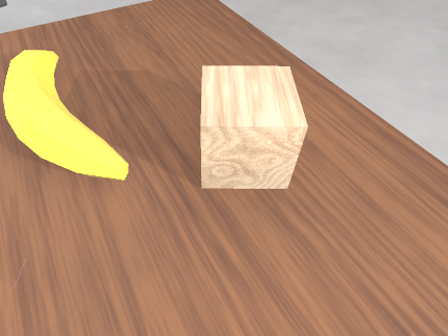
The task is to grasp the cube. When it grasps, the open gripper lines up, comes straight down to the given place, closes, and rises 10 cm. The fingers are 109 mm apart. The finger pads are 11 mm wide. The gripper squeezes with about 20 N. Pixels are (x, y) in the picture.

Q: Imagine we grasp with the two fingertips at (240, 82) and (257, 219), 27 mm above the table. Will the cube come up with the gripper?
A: Yes
